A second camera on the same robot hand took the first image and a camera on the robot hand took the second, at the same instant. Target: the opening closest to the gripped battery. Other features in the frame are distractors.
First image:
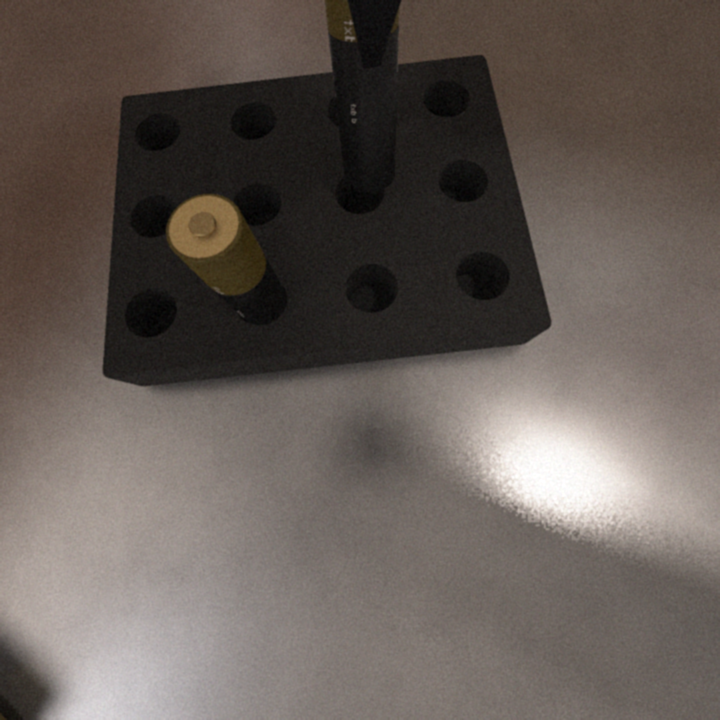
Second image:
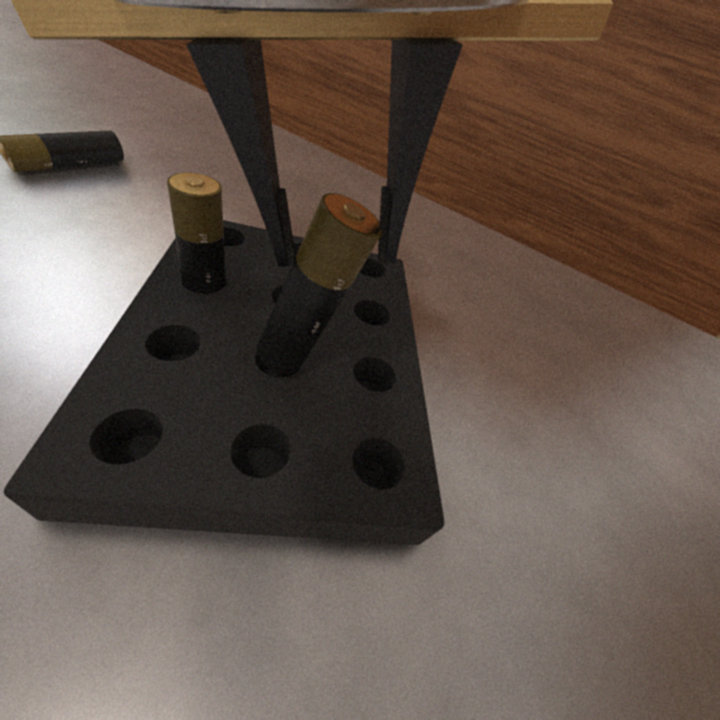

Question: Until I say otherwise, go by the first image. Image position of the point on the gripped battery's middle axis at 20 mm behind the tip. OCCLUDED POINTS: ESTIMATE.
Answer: (367, 126)
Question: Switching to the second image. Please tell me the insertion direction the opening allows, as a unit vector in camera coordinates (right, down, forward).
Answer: [-0.24, 0.65, 0.72]
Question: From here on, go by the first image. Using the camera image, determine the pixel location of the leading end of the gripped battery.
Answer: (369, 176)
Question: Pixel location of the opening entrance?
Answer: (359, 192)
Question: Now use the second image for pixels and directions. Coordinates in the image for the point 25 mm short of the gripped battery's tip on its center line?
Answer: (301, 314)
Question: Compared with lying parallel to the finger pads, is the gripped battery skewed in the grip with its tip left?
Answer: yes
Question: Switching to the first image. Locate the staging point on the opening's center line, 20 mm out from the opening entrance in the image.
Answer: (358, 156)
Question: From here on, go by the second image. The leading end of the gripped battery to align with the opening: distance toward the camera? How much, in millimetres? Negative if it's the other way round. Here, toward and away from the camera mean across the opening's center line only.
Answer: -4
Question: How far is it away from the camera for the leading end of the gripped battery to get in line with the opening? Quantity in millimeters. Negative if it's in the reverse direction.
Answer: 4
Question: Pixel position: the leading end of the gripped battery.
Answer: (280, 354)
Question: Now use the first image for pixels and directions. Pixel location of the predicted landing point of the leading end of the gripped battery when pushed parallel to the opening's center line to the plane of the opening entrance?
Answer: (369, 190)
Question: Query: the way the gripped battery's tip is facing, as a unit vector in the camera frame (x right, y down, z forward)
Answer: [0.06, 0.45, 0.89]
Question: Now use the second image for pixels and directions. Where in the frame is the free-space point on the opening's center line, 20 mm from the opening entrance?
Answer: (283, 327)
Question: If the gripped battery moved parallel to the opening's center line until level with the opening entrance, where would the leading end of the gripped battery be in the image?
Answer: (279, 366)
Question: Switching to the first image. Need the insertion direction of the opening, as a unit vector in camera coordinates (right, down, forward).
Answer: [0.03, 0.23, 0.97]
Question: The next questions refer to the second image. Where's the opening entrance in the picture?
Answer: (279, 358)
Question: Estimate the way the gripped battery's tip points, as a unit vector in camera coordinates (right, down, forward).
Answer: [-0.47, 0.60, 0.65]
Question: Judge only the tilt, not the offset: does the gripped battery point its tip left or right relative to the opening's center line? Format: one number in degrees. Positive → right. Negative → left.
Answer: -14
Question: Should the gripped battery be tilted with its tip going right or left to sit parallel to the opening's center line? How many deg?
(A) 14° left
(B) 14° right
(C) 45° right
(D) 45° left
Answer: B
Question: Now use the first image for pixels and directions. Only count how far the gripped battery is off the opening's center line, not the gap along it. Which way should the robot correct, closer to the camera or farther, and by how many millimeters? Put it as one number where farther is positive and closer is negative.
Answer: -1 mm
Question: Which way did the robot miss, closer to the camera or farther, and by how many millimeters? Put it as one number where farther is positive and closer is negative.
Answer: +1 mm
